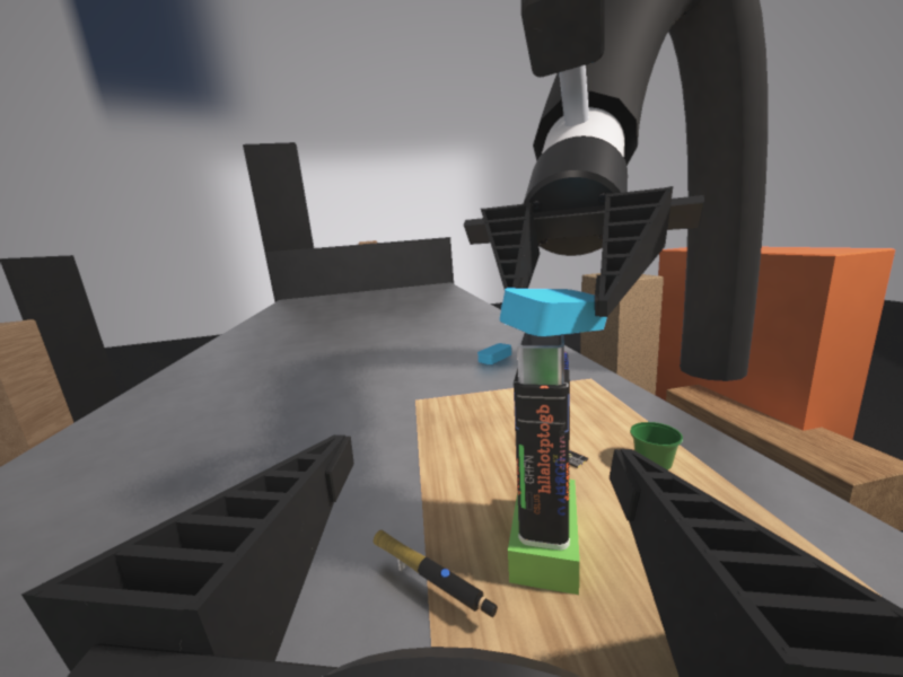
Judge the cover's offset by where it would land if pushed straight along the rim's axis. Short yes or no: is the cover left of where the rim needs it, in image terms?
No
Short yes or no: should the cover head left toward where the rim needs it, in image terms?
Yes
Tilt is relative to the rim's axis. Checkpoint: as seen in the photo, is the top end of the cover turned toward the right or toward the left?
right
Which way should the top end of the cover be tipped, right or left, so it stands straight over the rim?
It should be tipped left.
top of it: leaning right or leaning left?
right
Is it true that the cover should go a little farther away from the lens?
Yes
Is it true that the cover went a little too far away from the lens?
No
